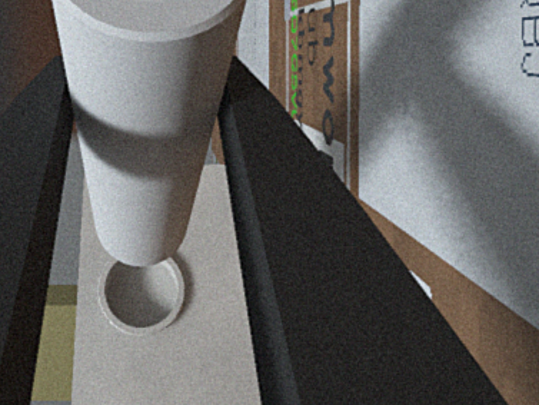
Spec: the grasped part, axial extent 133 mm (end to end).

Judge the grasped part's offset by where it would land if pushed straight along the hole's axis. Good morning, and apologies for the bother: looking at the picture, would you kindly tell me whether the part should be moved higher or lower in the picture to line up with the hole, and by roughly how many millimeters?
Lower, by 6.5 mm
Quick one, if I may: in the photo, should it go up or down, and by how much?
Down, 6.5 mm
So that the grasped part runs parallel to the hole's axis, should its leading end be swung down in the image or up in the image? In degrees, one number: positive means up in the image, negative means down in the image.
0
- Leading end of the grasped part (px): (141, 219)
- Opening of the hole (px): (141, 288)
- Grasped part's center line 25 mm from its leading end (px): (142, 194)
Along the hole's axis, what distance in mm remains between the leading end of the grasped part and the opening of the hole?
Hard to tell from nearly end-on: about 62 to 92 mm. A side view would help.
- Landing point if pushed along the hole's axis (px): (147, 273)
